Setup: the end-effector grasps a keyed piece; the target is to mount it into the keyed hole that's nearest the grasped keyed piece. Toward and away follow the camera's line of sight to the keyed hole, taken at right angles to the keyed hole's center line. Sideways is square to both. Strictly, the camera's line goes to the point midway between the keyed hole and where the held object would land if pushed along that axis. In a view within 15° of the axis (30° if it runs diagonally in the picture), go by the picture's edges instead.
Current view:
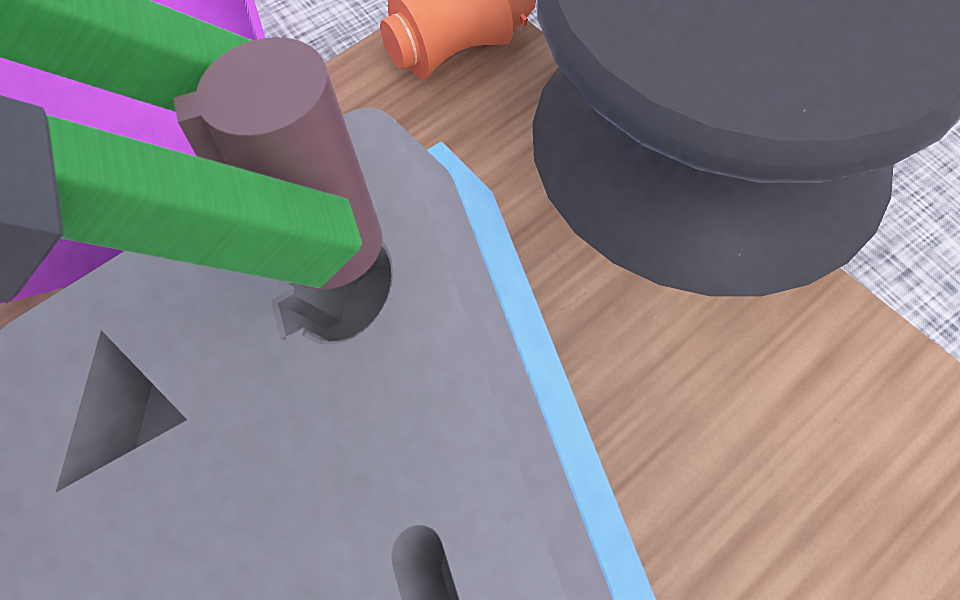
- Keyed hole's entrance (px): (338, 284)
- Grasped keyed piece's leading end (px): (329, 243)
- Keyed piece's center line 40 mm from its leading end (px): (270, 104)
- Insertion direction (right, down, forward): [0.43, 0.32, 0.84]
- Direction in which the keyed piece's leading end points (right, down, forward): [0.12, 0.53, 0.84]
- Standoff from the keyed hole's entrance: 13 mm
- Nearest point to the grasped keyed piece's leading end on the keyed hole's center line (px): (303, 262)
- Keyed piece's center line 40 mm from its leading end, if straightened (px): (194, 155)
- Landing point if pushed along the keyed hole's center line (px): (363, 266)
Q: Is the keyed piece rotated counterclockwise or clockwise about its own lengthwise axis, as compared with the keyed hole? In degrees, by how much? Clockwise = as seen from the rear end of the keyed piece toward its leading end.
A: 0.0 deg
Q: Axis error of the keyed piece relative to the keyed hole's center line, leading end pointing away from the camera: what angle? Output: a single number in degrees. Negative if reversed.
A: +8.2
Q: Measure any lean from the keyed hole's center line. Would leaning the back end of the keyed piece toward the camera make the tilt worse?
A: Yes
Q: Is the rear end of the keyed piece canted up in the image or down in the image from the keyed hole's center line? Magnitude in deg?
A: Up, 20.1 deg
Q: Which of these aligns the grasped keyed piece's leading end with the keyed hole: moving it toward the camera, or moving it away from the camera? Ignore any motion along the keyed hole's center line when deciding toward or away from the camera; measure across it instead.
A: Away
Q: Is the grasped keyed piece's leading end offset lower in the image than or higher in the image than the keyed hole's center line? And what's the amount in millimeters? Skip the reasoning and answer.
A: Higher, 6 mm
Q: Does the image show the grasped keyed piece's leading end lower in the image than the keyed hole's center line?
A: No
